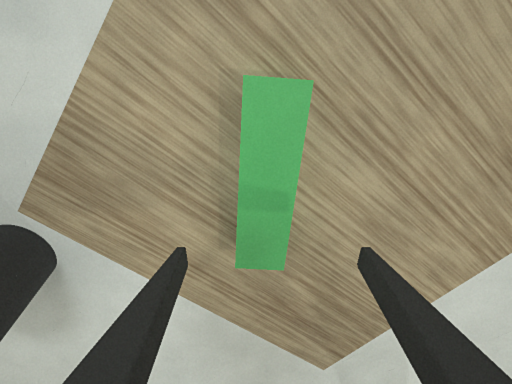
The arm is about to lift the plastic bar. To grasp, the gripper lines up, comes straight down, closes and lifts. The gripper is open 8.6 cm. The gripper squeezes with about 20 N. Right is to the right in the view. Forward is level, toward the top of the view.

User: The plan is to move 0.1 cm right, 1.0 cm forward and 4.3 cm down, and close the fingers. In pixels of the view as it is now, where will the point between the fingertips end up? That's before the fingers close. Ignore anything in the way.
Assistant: (269, 199)

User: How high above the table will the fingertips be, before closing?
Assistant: 2.9 cm

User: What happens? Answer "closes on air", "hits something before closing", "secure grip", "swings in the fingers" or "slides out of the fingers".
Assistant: closes on air
